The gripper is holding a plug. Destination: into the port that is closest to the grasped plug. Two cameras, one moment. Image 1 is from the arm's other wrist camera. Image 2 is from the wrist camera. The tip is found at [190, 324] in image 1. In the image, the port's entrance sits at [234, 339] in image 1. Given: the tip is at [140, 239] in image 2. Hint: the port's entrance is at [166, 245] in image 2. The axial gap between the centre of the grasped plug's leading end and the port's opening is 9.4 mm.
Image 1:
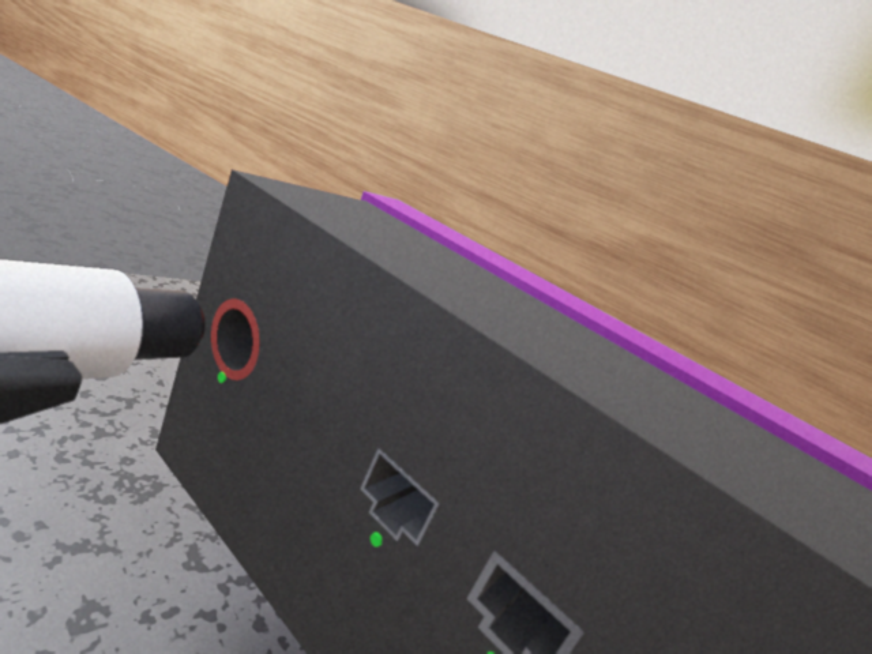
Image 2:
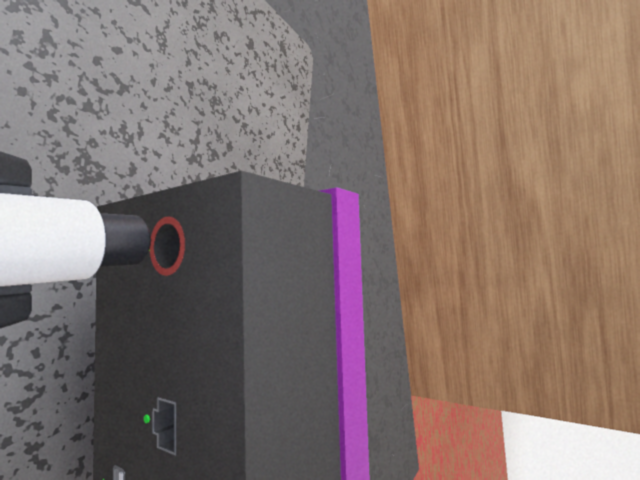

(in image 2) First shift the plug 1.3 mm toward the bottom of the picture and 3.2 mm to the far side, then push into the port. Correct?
No. Swing the plug's back end 3° toward the top of the picture and 4° to the far side, pivoting on its tip. Then make that move, and slide it straight in.
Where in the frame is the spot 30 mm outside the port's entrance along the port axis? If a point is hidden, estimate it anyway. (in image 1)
[59, 350]
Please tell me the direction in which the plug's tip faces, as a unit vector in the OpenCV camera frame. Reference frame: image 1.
[0.51, 0.00, 0.86]
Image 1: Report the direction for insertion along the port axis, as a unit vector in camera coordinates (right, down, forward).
[0.58, -0.04, 0.82]
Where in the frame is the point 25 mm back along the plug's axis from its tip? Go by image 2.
[23, 239]
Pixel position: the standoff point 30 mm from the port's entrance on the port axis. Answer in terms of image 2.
[39, 241]
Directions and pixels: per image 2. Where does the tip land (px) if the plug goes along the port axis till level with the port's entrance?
[173, 241]
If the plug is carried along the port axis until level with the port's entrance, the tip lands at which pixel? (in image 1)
[236, 322]
